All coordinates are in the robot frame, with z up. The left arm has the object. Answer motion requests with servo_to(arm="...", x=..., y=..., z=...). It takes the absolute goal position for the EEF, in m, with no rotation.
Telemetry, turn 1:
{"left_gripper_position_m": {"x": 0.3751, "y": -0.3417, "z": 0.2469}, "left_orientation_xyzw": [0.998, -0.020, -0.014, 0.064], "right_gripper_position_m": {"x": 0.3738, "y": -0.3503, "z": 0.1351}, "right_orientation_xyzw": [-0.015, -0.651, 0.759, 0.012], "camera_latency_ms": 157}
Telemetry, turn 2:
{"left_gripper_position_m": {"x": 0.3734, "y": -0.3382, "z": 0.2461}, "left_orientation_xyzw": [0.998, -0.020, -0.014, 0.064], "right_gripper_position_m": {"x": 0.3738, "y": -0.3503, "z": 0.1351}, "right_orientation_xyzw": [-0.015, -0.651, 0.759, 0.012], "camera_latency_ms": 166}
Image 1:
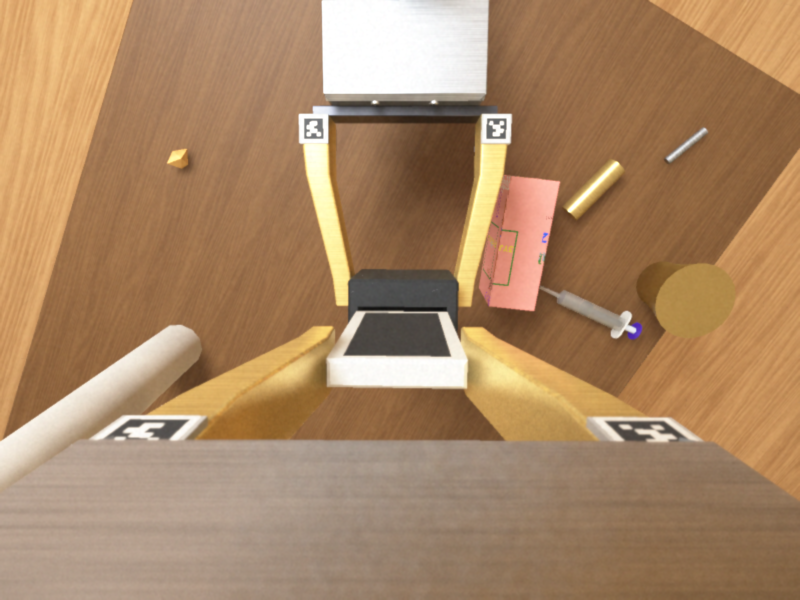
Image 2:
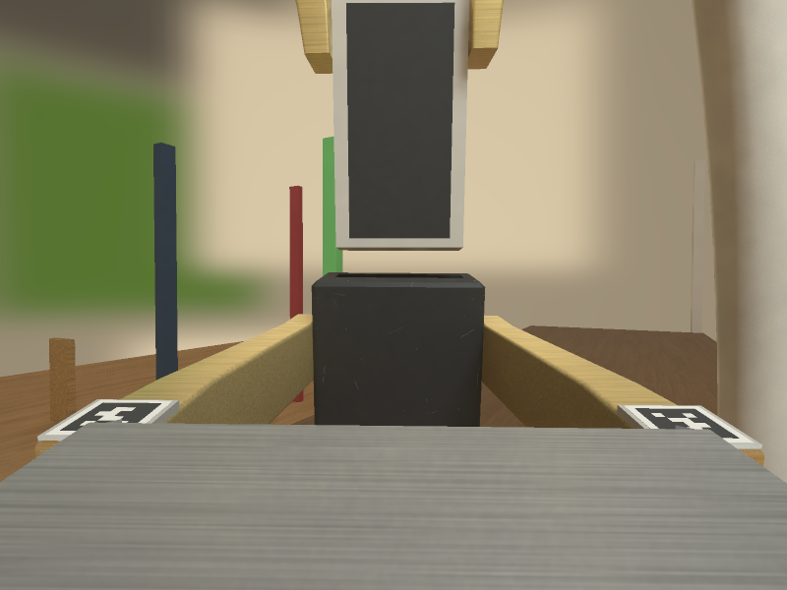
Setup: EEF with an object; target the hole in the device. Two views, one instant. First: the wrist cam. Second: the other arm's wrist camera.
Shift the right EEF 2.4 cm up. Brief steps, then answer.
Now at {"x": 0.3738, "y": -0.3503, "z": 0.1351}
Move by {"x": 0.0000, "y": 0.0000, "z": 0.0240}
x: 0.3738 + 0.0000 = 0.3738
y: -0.3503 + 0.0000 = -0.3503
z: 0.1351 + 0.0240 = 0.1591
Answer: servo_to(arm="right", x=0.3738, y=-0.3503, z=0.1591)
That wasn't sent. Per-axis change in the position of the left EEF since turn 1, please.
{"x": -0.0017, "y": 0.0035, "z": -0.0008}
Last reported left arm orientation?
[0.998, -0.020, -0.014, 0.064]
